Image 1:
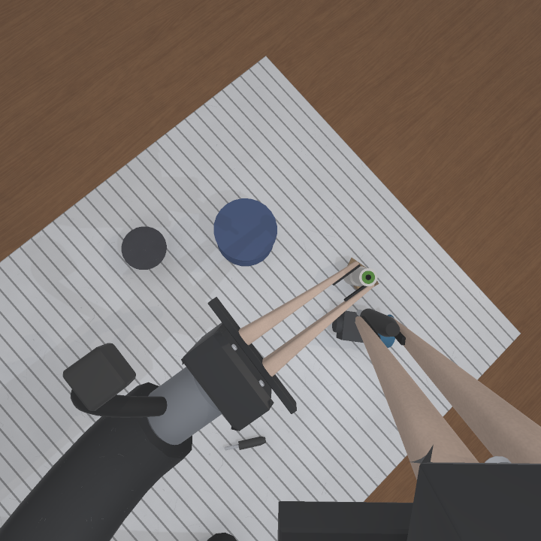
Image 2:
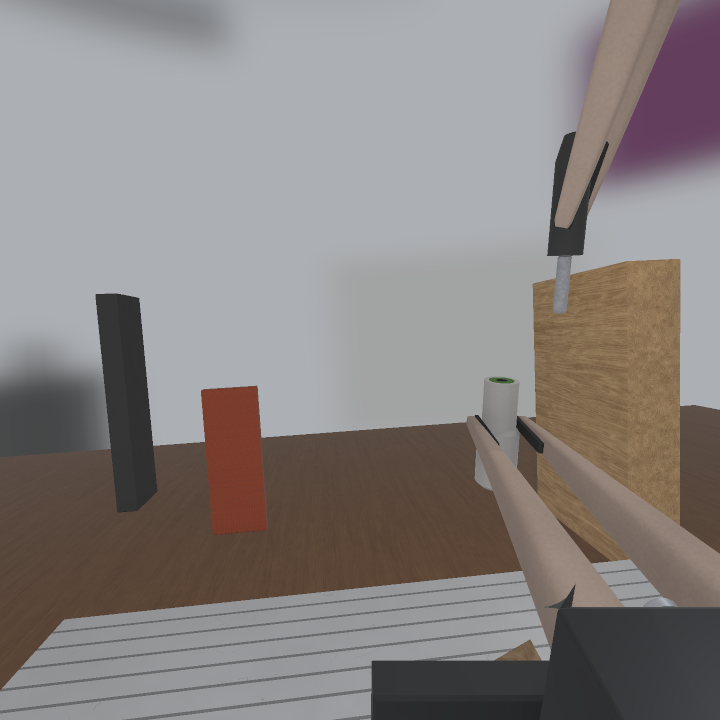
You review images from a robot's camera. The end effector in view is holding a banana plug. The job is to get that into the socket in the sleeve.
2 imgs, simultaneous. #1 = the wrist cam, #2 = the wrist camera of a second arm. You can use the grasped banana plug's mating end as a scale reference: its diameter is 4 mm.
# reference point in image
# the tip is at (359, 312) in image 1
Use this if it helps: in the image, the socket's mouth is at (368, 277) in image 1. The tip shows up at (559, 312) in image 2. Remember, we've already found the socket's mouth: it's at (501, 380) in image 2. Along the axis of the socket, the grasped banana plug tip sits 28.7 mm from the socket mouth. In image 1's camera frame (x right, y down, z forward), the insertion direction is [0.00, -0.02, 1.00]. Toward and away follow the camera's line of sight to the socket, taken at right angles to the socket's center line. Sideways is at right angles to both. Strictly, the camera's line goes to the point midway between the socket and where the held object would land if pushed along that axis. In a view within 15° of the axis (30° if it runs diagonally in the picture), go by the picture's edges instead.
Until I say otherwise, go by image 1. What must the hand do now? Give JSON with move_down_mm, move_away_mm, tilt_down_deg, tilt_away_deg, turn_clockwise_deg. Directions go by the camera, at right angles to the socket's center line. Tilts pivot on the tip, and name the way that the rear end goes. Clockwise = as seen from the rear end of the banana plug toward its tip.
{"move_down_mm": -24.6, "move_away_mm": 8.4, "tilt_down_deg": 0, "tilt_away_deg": 0, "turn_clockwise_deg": 0}
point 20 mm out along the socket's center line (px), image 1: (378, 278)
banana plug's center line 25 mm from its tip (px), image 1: (372, 319)
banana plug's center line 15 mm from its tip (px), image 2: (563, 265)
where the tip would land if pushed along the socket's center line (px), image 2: (551, 398)
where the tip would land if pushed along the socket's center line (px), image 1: (347, 306)
